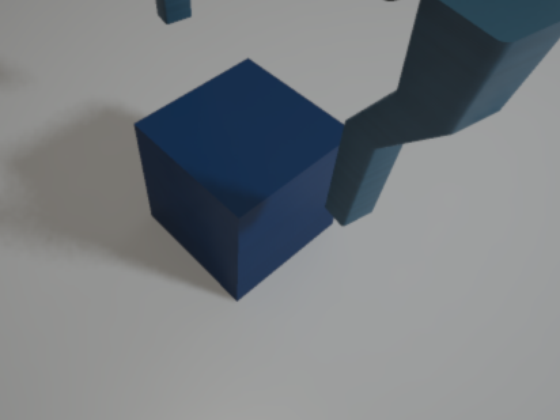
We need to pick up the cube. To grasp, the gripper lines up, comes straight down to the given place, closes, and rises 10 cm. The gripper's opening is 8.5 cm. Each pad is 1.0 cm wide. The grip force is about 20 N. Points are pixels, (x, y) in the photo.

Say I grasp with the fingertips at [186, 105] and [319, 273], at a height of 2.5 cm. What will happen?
It's held firmly, and lifts cleanly.
